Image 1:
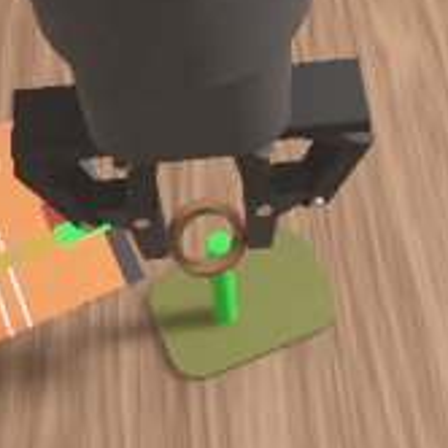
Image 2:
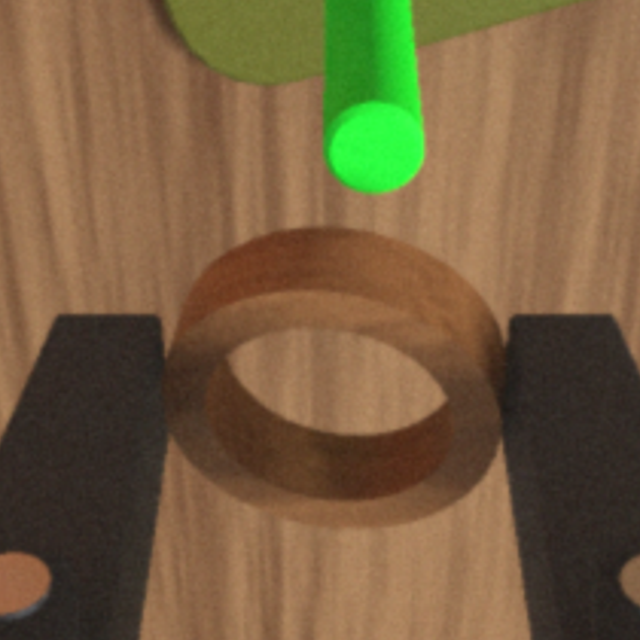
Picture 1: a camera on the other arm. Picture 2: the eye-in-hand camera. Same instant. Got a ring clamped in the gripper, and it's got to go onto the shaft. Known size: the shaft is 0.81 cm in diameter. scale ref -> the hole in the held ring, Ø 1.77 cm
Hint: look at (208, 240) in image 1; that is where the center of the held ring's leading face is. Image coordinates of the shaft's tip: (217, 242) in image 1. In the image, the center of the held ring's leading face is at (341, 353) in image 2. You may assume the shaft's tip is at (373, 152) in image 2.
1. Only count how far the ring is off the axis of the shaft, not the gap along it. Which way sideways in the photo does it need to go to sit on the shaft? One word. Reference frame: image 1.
right

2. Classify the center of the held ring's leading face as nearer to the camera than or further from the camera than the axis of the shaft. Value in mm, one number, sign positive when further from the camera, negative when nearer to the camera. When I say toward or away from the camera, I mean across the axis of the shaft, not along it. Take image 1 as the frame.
-7.5

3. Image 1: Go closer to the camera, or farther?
Farther.

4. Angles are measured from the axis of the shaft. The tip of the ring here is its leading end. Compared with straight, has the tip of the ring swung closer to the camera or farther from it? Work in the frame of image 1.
farther

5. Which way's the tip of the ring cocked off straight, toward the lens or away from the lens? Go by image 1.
Away

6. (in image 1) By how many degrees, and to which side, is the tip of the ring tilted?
8° to the right

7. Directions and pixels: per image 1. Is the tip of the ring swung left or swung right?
It's swung right.
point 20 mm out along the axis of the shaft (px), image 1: (214, 214)
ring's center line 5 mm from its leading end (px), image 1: (205, 236)
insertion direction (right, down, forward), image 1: [0.02, 0.53, 0.85]
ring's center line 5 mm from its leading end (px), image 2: (332, 401)
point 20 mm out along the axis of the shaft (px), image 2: (379, 290)
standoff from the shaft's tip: 16.9 mm
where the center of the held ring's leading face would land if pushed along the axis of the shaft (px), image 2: (340, 234)
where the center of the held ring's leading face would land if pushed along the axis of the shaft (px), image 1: (211, 264)
